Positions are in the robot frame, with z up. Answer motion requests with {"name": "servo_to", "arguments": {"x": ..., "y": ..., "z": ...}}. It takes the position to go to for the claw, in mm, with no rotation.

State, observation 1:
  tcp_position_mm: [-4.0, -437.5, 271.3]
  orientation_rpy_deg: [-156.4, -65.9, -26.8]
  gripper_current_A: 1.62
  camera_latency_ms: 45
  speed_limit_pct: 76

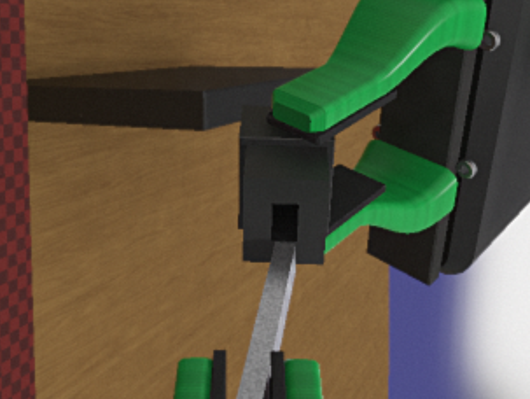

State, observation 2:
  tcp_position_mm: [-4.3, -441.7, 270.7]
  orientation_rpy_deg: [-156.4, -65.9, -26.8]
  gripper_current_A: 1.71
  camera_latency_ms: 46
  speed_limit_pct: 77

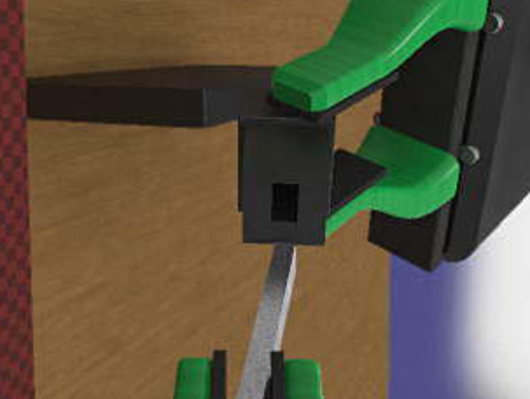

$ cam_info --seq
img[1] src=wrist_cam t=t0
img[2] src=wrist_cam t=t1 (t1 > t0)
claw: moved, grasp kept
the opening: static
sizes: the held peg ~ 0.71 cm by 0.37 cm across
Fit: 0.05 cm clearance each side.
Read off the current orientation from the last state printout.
[-156.4, -65.9, -26.8]
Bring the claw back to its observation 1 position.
{"name": "servo_to", "arguments": {"x": -4.0, "y": -437.5, "z": 271.3}}
